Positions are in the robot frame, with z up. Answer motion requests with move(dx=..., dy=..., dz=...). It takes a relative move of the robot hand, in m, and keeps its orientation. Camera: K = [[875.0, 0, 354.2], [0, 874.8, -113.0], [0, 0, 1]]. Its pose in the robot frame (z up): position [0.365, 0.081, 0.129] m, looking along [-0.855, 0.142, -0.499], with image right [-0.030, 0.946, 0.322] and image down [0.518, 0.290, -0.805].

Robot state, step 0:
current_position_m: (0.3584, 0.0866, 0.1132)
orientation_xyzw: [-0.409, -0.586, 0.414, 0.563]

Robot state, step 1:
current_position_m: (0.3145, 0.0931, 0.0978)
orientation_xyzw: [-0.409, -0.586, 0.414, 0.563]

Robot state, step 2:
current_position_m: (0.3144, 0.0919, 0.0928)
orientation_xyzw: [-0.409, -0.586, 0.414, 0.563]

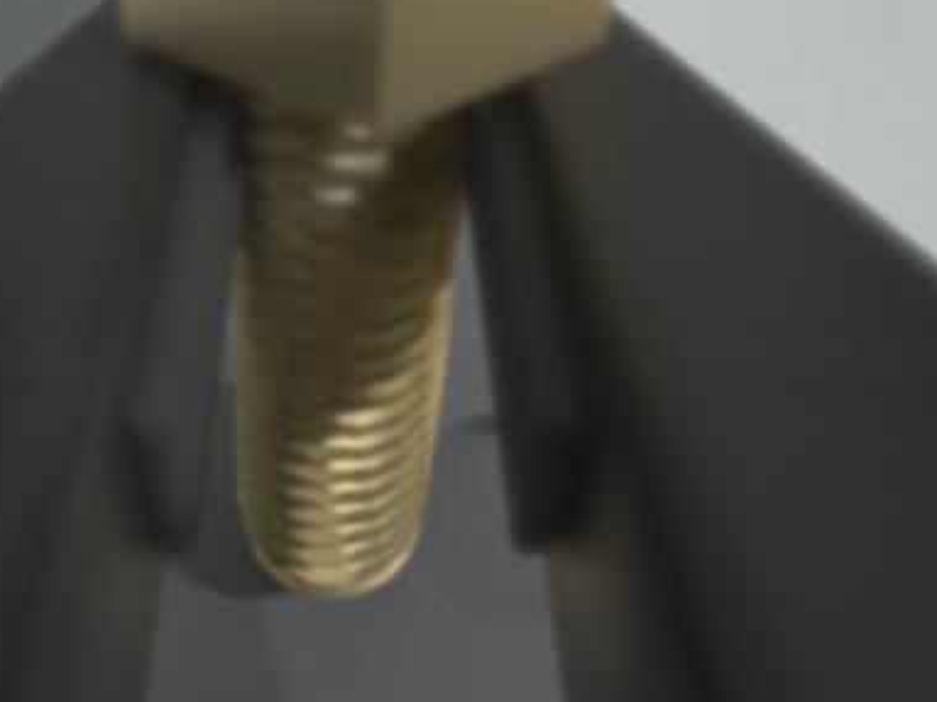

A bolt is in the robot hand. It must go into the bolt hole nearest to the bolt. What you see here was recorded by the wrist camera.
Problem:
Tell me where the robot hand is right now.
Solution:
(0.3144, 0.0919, 0.0928)
